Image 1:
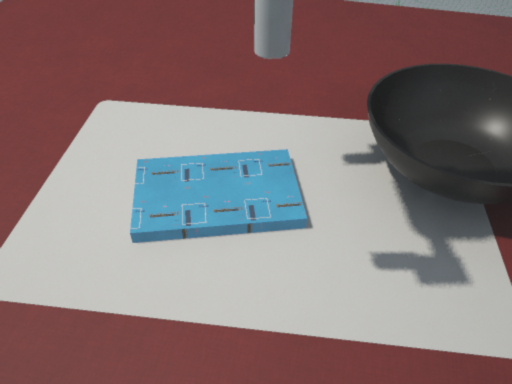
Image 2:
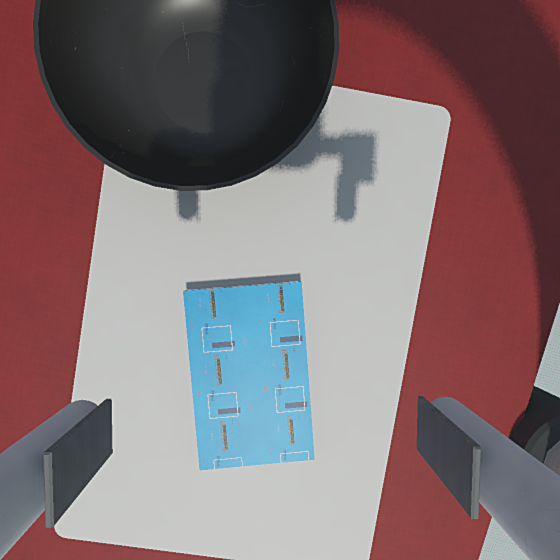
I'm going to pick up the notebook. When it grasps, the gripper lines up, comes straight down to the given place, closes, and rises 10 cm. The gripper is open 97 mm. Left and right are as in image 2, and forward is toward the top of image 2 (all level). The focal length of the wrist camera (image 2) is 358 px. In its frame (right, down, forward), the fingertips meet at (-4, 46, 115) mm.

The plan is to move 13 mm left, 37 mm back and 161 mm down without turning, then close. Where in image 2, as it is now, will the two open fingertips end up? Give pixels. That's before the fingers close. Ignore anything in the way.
(187, 376) and (313, 375)

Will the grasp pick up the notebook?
Yes

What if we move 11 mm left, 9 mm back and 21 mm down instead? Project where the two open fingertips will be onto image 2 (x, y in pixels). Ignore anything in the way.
(108, 422) and (365, 420)

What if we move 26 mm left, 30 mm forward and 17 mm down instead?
(58, 323) and (328, 323)

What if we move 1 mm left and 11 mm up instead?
(91, 443) and (427, 439)

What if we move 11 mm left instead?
(77, 426) and (383, 422)

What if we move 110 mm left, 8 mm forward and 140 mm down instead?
(39, 323) and (180, 323)

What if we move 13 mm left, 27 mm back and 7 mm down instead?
(85, 494) and (369, 489)

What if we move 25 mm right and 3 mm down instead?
(195, 420) and (487, 417)
